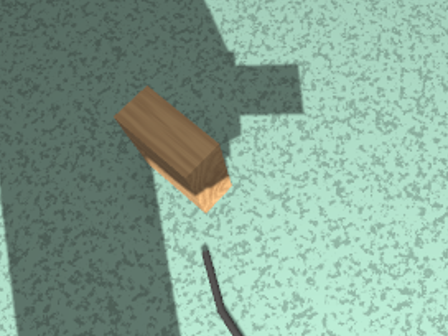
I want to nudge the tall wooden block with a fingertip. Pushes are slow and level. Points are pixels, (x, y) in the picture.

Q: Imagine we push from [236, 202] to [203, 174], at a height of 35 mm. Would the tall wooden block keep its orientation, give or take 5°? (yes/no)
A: yes
